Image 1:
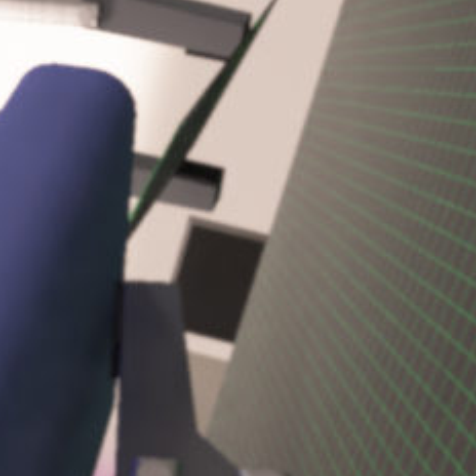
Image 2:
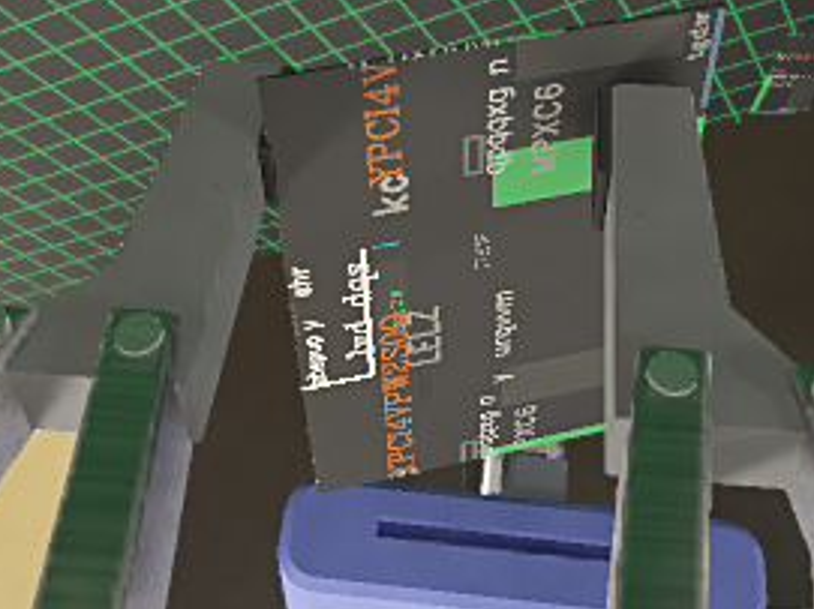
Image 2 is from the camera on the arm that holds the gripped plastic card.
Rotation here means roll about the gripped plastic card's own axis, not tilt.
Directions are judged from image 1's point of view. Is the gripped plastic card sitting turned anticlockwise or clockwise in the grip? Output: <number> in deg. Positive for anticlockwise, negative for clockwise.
-19
